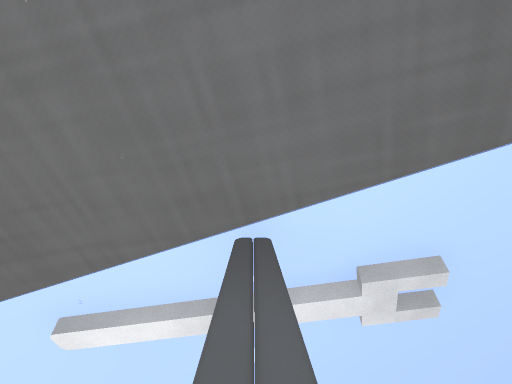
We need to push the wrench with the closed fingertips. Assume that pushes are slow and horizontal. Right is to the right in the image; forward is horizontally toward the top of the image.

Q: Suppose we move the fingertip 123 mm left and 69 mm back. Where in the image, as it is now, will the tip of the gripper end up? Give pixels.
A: (7, 342)

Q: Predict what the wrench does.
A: It slides along with almost no turn.
